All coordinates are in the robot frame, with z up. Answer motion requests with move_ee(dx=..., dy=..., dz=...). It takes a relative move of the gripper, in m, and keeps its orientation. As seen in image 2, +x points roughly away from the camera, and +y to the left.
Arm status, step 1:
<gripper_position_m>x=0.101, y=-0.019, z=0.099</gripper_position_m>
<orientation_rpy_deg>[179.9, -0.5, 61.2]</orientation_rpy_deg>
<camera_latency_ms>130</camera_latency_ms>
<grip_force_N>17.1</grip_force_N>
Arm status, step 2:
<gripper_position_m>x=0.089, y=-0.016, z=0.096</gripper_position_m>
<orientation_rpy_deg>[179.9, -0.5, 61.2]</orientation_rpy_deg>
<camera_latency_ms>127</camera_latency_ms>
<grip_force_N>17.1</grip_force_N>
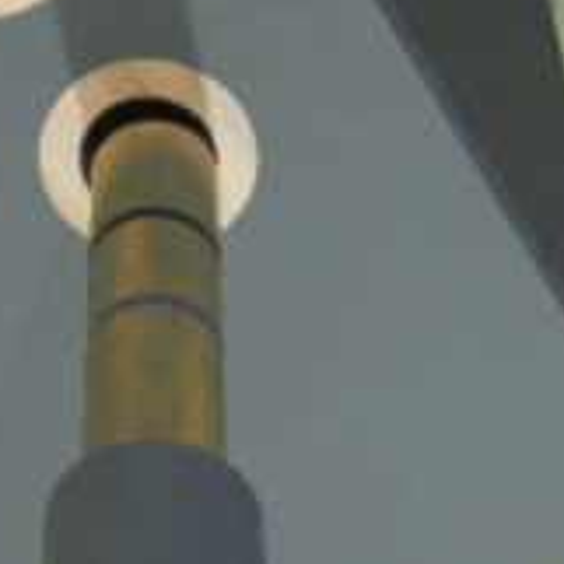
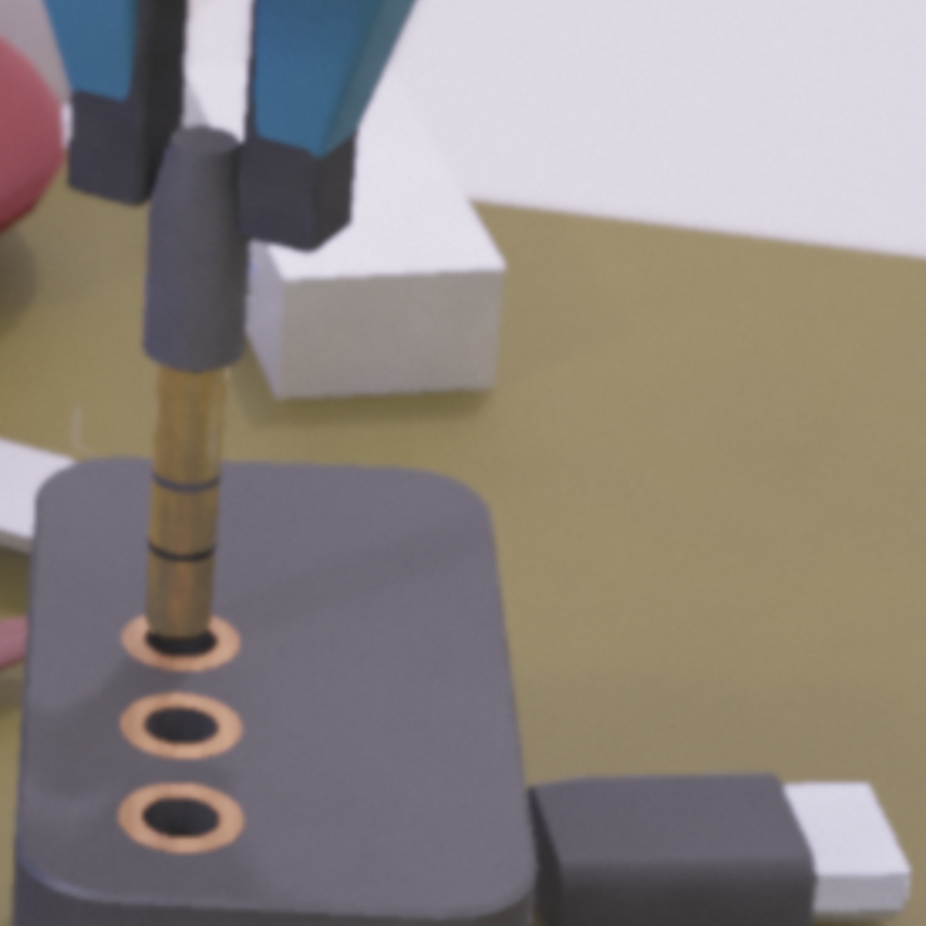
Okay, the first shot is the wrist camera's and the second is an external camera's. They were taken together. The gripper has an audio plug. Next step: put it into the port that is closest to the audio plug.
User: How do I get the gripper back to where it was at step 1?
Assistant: move_ee(dx=0.012, dy=-0.003, dz=0.003)

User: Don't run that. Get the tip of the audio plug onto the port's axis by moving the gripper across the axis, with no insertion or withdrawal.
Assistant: move_ee(dx=0.000, dy=0.000, dz=0.000)

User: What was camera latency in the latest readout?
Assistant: 127 ms
